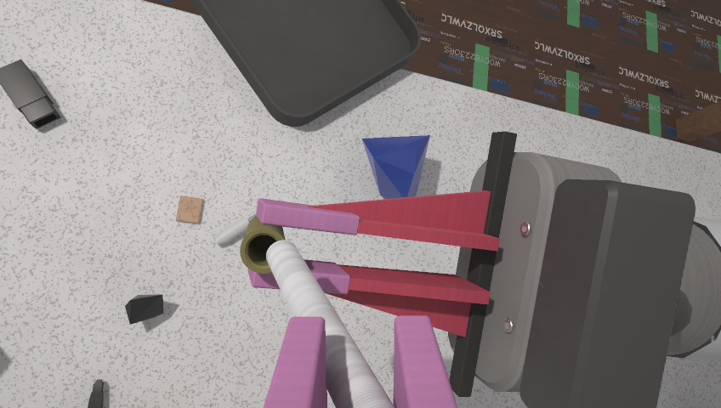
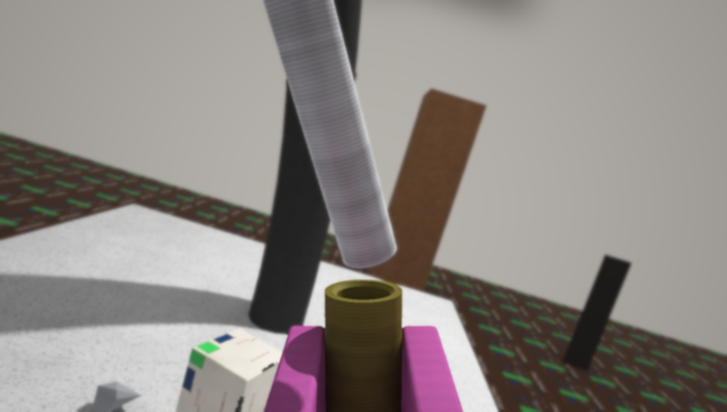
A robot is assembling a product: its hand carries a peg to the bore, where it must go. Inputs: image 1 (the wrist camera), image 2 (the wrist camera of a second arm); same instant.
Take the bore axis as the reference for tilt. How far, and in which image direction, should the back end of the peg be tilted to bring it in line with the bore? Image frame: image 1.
12° to the left
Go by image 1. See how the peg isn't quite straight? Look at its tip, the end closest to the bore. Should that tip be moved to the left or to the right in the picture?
Right
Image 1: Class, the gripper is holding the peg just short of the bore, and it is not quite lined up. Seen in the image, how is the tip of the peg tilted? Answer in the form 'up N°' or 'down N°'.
up 17°
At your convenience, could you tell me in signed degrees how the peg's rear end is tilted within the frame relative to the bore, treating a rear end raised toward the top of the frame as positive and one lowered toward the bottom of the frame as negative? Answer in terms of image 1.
-17°
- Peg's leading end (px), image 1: (281, 254)
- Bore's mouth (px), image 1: (263, 250)
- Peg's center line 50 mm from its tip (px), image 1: (348, 377)
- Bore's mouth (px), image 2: (363, 289)
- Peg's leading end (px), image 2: (369, 253)
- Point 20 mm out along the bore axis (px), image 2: (363, 172)
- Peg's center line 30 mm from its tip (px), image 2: (315, 61)
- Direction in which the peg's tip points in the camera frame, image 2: [0.25, 0.90, 0.37]
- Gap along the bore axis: 0.7 cm
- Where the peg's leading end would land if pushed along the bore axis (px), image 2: (369, 299)
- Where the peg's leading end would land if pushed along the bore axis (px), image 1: (281, 249)
